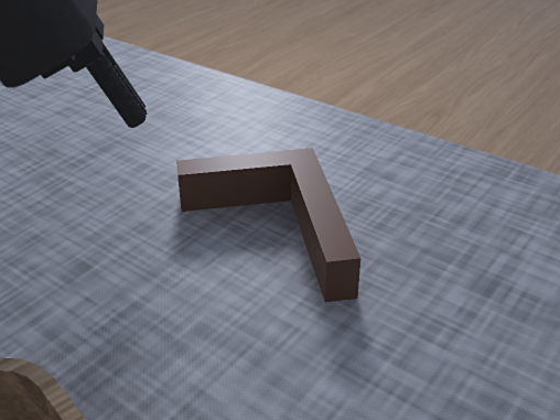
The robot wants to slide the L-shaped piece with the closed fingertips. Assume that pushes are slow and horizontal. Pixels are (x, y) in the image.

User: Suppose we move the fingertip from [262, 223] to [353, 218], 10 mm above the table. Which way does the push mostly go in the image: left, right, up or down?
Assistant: right

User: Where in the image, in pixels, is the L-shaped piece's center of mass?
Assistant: [284, 202]

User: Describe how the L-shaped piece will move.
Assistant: It slides, and turns counterclockwise by about 15° (seen from above).
